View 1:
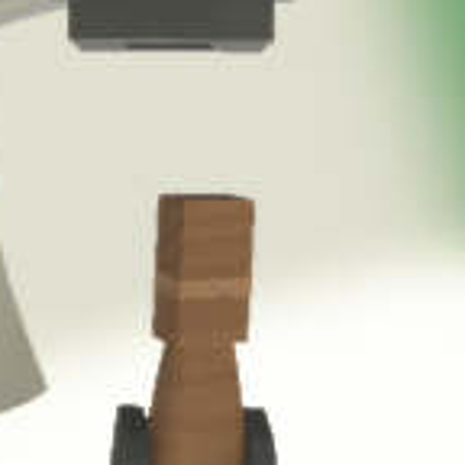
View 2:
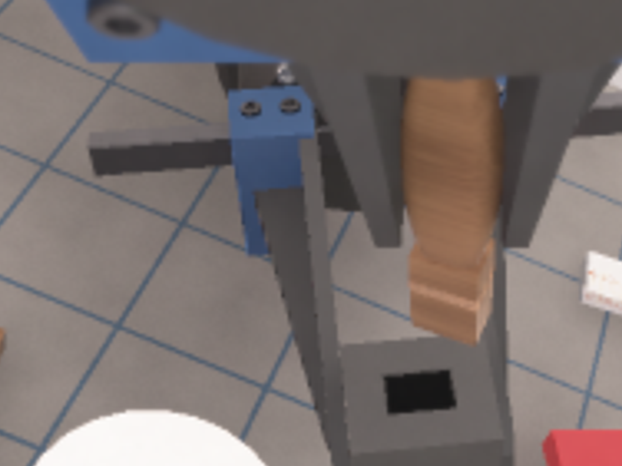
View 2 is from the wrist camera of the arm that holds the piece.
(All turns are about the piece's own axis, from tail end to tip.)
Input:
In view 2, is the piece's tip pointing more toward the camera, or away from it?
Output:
Away
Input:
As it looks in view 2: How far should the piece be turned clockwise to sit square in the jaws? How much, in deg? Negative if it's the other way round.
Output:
-21
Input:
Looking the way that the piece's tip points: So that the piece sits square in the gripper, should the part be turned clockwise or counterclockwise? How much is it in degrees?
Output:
Counterclockwise, 21 degrees
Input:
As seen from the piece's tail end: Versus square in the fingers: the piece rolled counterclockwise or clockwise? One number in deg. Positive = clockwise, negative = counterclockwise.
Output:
+21
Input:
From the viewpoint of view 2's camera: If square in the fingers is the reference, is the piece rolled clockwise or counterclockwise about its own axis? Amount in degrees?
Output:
Clockwise, 21 degrees
